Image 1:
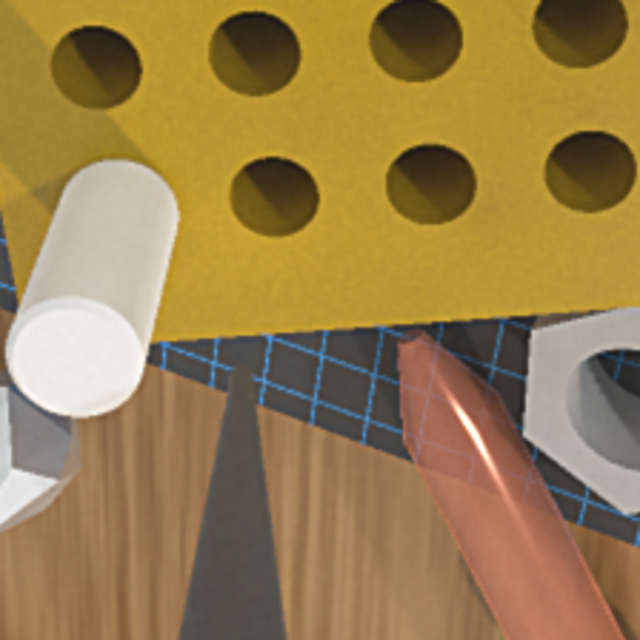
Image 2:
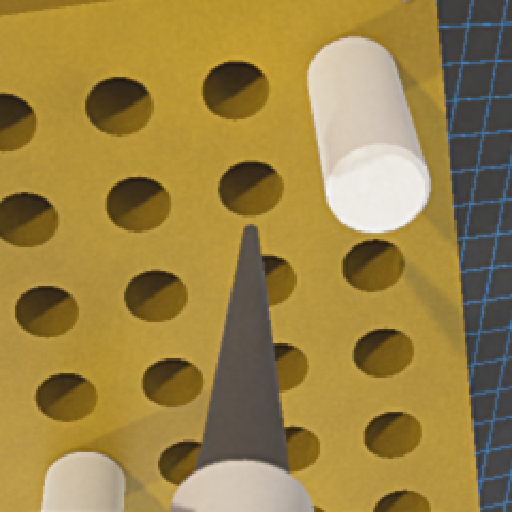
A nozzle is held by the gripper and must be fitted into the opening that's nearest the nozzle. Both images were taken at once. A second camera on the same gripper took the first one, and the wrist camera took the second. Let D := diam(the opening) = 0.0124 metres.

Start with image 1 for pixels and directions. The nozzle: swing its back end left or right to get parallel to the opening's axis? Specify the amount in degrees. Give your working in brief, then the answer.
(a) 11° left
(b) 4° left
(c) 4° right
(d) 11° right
Tip at [241, 373]
30 mm back along its center line: [235, 553]
If it were straight, that would be at [216, 549]
The difference has a component of 19.6 px right
At about 10.37 px/mm, that's 19.6 / 10.37 = 1.9 mm
Its back end leans asin(1.9 / 30) = 4° that way, so its tip points left
Answer: b
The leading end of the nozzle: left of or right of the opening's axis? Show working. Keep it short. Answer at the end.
Tip at [241, 373], opening at [274, 197]
Gap along the axis ≈ 42.5 mm
Pushed straight in, it lands at [266, 197]
Its miss has a component of 7.3 px left
Scale that way ≈ 7.34 px/mm
Offset = 7.3 / 7.34 = 1.0 mm
Answer: left
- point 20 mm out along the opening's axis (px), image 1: [264, 272]
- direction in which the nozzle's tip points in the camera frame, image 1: [0.00, -0.34, 0.94]
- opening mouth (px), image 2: [235, 90]
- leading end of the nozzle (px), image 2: [250, 231]
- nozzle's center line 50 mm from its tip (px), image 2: [242, 487]
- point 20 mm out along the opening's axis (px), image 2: [239, 150]
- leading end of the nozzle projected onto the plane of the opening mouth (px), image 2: [241, 90]
